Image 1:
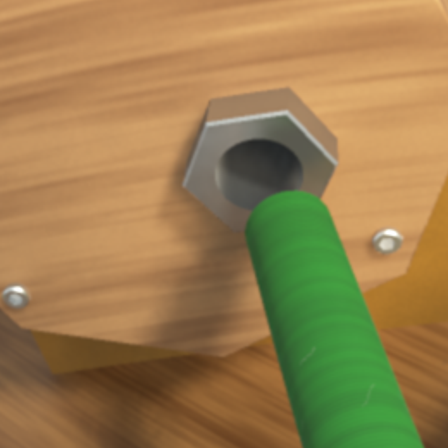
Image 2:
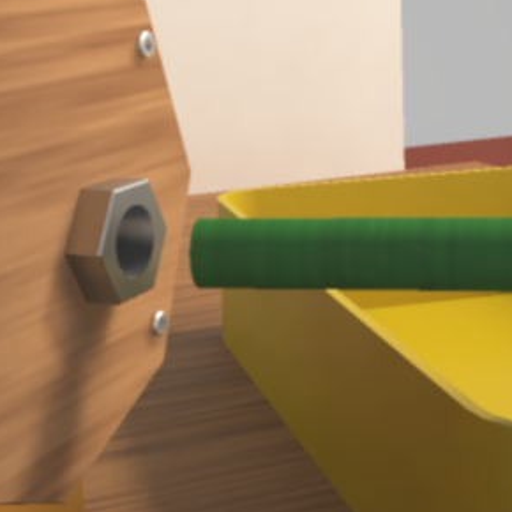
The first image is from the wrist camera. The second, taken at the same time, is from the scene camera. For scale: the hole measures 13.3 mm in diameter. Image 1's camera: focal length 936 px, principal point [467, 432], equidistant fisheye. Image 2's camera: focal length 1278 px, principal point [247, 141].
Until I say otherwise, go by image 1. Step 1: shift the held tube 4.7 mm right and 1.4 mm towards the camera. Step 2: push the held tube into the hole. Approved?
No. That move goes the wrong way. Swing the held tube's tail end 11° left and 4° away from the camera, pivoting on its tip. Shift the held tube 4.7 mm left and 1.4 mm towards the camera. Then push it straight in.
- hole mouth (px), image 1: [259, 175]
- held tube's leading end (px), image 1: [288, 228]
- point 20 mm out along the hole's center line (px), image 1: [253, 261]
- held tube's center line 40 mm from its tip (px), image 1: [355, 430]
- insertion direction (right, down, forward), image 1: [-0.12, -0.77, 0.63]
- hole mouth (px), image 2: [135, 241]
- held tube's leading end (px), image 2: [199, 253]
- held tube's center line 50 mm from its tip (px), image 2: [481, 254]
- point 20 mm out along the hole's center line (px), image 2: [234, 248]
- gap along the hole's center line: 10.8 mm
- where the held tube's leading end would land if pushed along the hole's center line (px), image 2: [148, 249]
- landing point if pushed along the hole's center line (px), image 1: [289, 184]

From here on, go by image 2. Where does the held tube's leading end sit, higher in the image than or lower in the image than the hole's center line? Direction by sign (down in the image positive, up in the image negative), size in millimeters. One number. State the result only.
1.2
